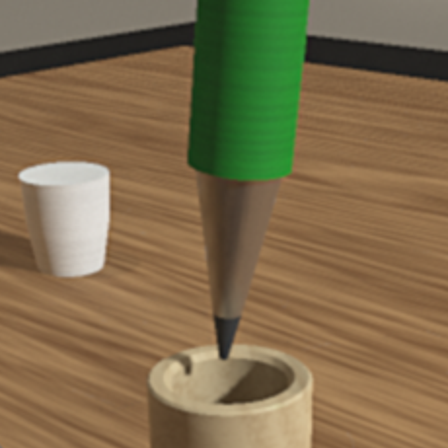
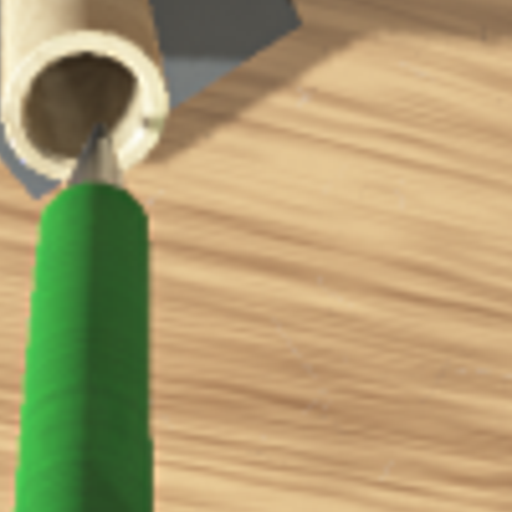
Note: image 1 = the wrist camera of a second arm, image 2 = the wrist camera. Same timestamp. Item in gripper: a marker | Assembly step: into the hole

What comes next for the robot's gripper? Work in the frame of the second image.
Tilt the marker's back end 5° right, pivoting on its leading end. Move the marker 1.7 mm left and 2.3 mm towards the camera. Then guide it straight in.
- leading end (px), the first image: (223, 358)
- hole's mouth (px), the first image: (229, 375)
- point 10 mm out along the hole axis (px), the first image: (228, 308)
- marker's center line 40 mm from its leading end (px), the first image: (247, 65)
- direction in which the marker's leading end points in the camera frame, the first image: [-0.07, 0.89, 0.45]
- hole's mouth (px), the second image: (85, 109)
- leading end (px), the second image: (100, 127)
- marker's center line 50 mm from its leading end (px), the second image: (89, 336)
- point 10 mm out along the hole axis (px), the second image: (89, 141)
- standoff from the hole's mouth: 1.5 mm
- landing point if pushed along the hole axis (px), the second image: (99, 122)
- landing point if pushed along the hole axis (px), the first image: (223, 367)
